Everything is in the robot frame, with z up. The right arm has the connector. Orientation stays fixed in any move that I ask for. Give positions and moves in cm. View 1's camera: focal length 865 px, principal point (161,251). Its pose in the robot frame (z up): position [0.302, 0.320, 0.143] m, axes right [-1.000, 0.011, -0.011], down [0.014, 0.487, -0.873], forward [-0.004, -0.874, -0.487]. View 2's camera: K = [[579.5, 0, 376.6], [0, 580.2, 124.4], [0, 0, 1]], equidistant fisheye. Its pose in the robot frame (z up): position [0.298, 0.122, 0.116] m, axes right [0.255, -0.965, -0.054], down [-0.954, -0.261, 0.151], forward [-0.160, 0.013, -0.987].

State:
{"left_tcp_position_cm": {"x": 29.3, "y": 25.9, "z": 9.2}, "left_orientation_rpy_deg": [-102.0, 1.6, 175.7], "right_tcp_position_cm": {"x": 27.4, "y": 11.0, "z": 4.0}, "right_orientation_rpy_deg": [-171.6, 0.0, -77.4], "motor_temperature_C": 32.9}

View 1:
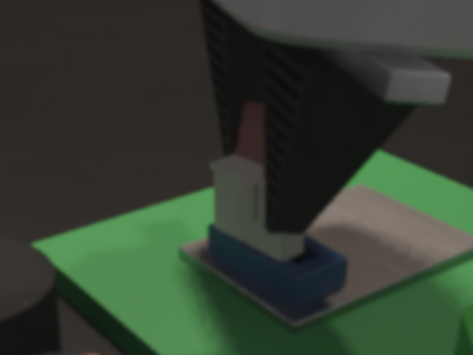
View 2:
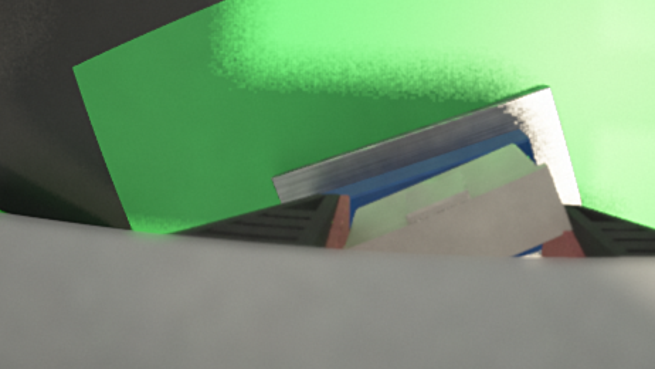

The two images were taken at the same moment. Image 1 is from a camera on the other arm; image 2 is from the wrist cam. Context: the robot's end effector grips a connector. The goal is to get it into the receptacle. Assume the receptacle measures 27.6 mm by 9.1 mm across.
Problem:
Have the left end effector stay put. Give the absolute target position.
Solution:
{"x": 29.3, "y": 25.9, "z": 9.2}
